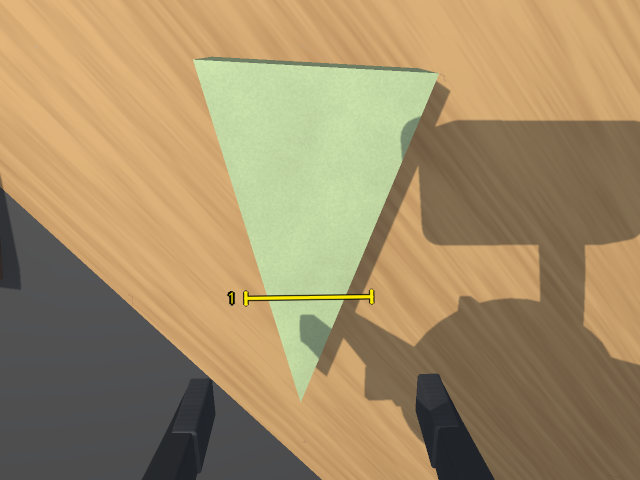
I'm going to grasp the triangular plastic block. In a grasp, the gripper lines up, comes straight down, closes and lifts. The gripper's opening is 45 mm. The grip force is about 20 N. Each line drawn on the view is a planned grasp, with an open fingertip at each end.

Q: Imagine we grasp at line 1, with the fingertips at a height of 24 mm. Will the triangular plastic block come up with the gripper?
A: Yes

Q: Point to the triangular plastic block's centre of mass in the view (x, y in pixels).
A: (310, 185)
